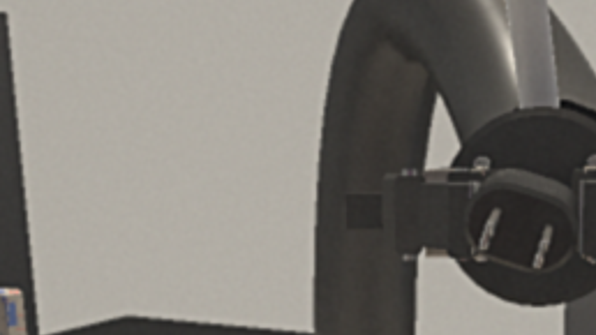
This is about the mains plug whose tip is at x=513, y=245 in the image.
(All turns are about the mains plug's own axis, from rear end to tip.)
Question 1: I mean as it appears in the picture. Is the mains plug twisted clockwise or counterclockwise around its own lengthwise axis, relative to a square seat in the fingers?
clockwise
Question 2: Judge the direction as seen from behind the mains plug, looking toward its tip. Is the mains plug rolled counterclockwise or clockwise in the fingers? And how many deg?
18.4° counterclockwise
